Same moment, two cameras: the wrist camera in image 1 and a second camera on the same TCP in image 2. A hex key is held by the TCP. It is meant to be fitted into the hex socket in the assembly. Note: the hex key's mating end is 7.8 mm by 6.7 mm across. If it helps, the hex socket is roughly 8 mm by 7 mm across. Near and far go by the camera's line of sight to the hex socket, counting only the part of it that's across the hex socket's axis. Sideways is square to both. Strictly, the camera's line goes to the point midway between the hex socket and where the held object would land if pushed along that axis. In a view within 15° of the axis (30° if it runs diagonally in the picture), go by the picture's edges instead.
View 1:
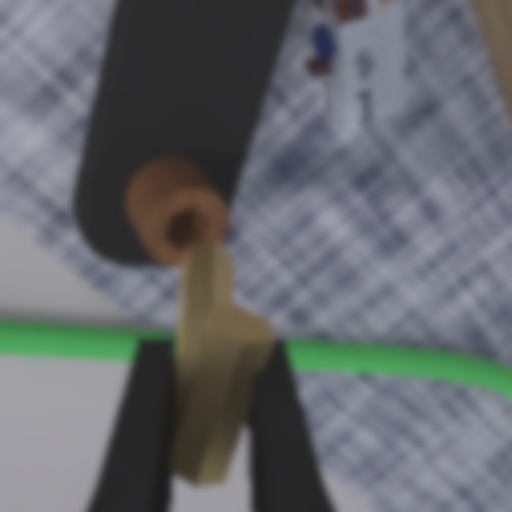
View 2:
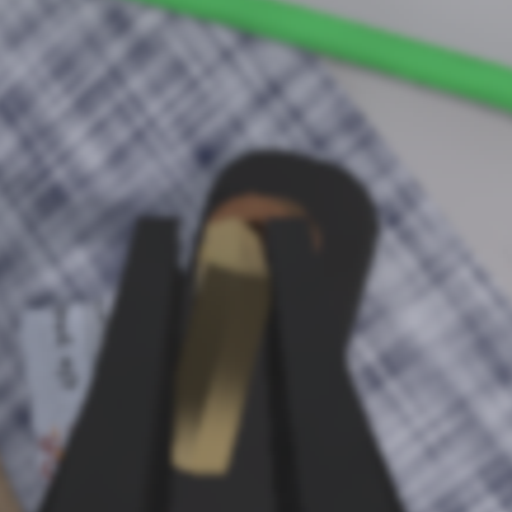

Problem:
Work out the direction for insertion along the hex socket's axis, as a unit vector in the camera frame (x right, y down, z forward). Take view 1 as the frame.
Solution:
[-0.33, -0.59, 0.74]

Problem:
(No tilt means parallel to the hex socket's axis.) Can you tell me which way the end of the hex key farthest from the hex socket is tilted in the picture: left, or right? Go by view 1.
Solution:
Left

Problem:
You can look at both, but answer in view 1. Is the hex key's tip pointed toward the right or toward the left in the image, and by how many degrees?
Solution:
Toward the right, 14°

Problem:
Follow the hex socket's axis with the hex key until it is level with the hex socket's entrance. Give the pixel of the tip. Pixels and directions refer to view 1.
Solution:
(186, 229)

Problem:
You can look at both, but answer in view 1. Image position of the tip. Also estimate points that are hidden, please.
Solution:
(206, 261)

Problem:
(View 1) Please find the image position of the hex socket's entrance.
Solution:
(187, 229)

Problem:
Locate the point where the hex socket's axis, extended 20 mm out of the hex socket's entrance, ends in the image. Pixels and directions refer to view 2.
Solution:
(199, 247)

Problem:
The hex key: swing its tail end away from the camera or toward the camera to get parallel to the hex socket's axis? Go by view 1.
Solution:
Away

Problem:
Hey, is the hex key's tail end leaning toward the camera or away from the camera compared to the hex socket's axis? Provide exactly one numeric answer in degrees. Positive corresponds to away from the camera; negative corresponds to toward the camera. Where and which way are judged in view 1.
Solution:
-15

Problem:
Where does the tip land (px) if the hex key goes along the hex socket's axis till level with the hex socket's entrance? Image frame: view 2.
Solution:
(251, 245)

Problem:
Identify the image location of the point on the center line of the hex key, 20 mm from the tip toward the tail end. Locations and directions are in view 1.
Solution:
(206, 330)

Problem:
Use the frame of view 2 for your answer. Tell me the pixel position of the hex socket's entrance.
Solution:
(250, 245)

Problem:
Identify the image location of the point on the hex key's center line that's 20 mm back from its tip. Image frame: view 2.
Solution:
(229, 268)

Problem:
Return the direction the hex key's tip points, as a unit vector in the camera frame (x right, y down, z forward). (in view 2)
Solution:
[0.00, -0.12, 0.99]

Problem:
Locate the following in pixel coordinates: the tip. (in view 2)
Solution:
(229, 245)

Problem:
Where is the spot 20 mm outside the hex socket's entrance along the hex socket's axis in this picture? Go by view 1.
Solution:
(233, 301)
